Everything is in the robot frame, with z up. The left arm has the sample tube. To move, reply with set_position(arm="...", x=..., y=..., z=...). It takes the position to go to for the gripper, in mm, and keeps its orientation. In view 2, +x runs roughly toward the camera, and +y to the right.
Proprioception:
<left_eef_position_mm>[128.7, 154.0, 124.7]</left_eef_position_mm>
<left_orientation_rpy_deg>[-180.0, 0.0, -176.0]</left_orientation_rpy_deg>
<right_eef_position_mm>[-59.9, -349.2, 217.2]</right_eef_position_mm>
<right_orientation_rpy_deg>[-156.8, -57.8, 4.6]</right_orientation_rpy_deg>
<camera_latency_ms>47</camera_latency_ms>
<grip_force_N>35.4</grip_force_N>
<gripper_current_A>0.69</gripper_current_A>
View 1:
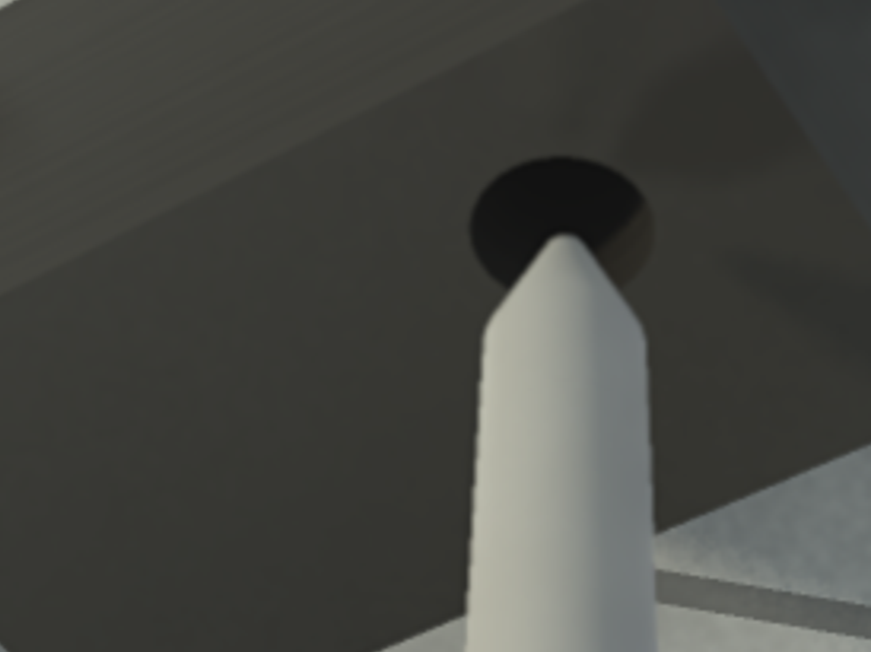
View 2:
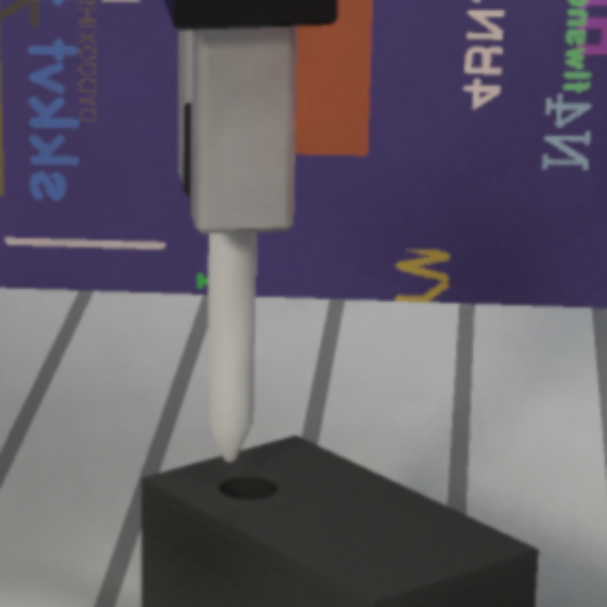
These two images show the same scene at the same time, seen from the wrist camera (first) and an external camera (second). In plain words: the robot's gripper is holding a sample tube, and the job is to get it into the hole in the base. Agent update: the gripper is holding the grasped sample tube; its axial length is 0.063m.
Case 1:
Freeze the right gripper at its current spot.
set_position(arm="right", x=-59.9, y=-349.2, z=217.2)
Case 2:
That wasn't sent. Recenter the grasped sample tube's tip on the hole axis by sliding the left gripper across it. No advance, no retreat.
set_position(arm="left", x=128.7, y=157.7, z=124.7)
